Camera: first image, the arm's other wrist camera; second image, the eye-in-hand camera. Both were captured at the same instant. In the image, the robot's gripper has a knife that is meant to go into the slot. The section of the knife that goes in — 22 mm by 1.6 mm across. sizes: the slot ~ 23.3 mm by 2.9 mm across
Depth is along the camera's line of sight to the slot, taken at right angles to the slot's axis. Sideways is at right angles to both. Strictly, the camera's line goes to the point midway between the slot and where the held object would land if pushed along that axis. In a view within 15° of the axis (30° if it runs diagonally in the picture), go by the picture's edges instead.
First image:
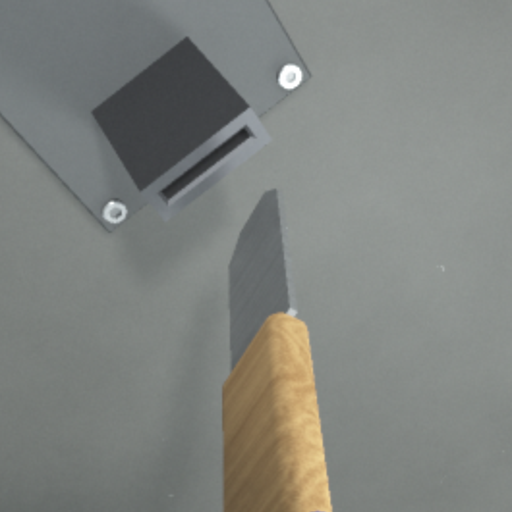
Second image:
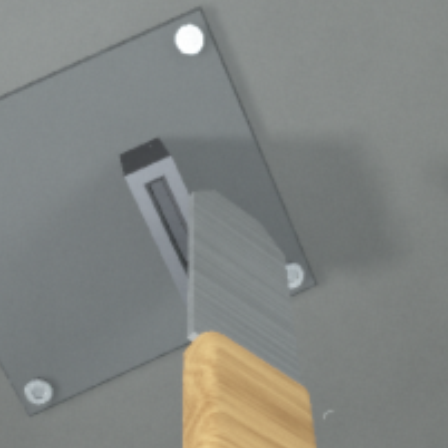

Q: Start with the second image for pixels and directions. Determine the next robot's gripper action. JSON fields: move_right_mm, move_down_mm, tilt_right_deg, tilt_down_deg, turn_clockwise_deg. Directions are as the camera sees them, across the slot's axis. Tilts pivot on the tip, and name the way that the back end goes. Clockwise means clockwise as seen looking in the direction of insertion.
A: {"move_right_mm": -10.5, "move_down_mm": 6.6, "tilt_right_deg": 5, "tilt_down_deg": -19, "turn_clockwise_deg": 29}
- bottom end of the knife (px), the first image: (253, 213)
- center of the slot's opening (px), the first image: (207, 165)
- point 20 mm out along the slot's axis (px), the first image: (238, 208)
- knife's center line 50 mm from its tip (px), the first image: (262, 338)
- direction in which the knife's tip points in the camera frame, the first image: [-0.08, -0.63, 0.77]
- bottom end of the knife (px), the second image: (236, 208)
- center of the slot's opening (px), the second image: (180, 237)
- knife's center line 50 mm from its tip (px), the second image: (246, 352)
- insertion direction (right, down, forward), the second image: [-0.19, -0.35, 0.92]
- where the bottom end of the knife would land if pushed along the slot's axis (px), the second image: (231, 202)
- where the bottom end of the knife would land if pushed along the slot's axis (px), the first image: (241, 197)
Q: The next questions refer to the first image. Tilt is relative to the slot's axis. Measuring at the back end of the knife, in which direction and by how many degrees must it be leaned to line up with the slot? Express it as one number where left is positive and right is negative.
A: -15°
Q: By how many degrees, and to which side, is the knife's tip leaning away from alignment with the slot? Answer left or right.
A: 15 degrees, right
